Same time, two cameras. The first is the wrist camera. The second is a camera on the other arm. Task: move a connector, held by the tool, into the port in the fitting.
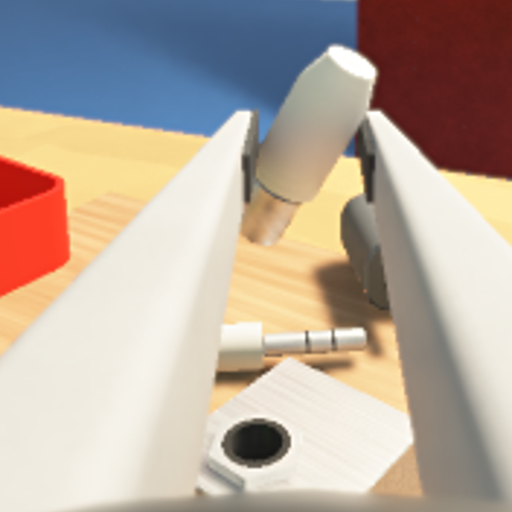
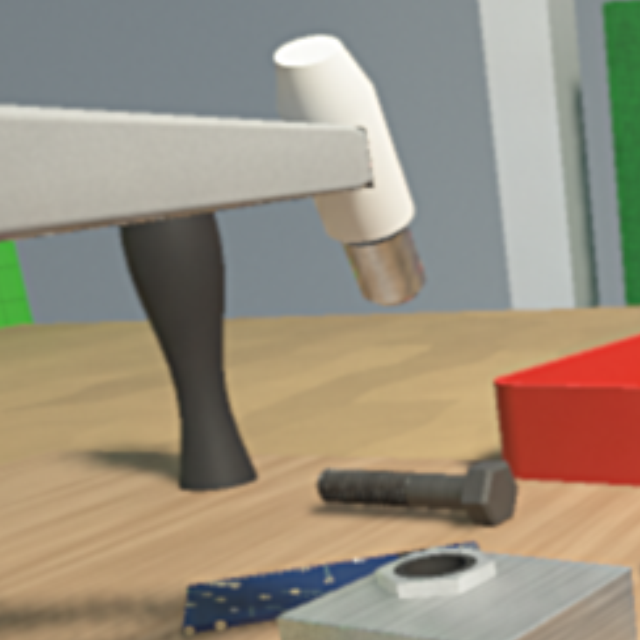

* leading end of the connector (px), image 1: (252, 231)
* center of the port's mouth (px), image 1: (256, 442)
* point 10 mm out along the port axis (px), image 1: (255, 401)
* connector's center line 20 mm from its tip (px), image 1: (298, 152)
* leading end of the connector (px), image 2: (396, 292)
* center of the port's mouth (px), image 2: (435, 565)
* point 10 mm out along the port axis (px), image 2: (428, 512)
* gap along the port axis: 48 mm
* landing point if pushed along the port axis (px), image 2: (434, 565)
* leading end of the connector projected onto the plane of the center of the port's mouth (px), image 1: (256, 442)
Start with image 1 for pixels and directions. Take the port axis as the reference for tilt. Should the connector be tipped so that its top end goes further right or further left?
left
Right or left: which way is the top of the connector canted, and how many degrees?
Right, 26 degrees
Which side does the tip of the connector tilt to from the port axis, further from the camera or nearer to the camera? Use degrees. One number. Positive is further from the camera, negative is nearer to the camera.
13
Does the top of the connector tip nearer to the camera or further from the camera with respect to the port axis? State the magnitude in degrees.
13 deg nearer
